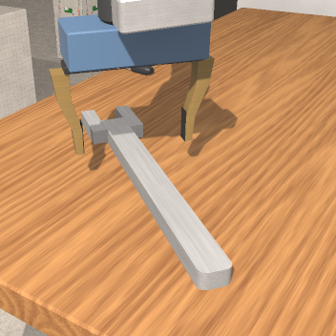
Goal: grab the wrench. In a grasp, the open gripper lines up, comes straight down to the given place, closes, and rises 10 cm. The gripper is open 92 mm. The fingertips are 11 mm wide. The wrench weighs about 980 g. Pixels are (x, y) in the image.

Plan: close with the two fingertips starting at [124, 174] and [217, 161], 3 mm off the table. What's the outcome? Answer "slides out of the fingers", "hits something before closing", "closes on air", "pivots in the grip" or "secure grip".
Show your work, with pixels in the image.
Way in: clear.
The fingers overlap it by 12 mm from their tips.
Width at the pads: 24 mm
Once gripped, the pads press on it head-on.
Weight: about 980 g
Center of mass: [141, 168], 1 mm horizontally from the middle of where it's gripped
The pads can hold that.
Answer: secure grip
